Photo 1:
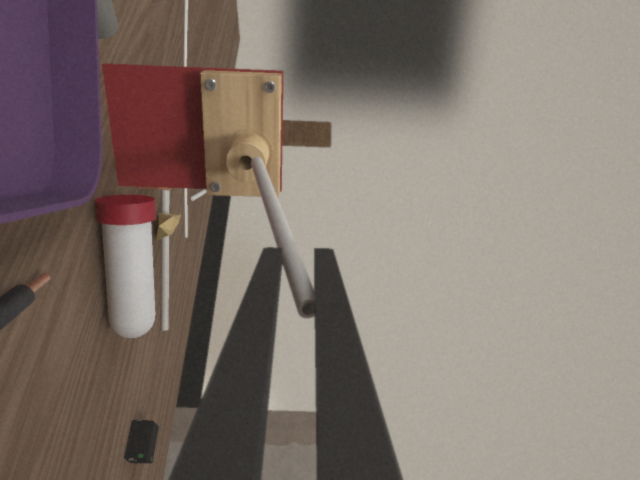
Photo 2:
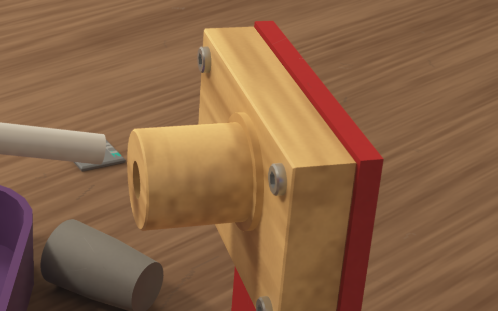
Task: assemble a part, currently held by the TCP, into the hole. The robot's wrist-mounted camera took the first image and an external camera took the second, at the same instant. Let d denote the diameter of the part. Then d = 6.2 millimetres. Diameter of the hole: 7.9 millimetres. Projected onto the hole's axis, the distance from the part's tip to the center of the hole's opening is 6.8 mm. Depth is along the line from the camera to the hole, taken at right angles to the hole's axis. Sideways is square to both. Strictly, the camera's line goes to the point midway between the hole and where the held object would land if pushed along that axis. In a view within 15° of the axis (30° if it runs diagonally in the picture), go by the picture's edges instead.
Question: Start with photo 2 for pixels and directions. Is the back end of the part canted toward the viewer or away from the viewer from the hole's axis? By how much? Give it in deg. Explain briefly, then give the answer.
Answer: If it were straight, the part would be seen about 81° from end-on
It's seen about 76° from end-on
Its back end leans 81 - 76 = 5° toward the viewer, so its leading end points away from the viewer
Answer: toward, 5 deg

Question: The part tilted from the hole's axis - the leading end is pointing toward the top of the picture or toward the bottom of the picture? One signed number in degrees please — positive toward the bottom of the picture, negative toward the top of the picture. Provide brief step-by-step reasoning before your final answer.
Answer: Leading end at (101, 149)
10 mm back along its center line: (52, 144)
If it were straight, that would be at (51, 152)
The difference has a component of 8.6 px toward the top of the picture
At about 5.03 px/mm, that's 8.6 / 5.03 = 1.7 mm
Its back end leans asin(1.7 / 10) = 10° that way, so its leading end points toward the bottom of the picture
Answer: +10
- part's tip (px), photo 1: (257, 162)
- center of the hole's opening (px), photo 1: (245, 162)
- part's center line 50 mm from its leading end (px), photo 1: (269, 198)
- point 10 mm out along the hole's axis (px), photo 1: (243, 168)
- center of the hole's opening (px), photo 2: (136, 180)
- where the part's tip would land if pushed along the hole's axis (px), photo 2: (135, 147)
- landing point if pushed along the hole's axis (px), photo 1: (258, 158)
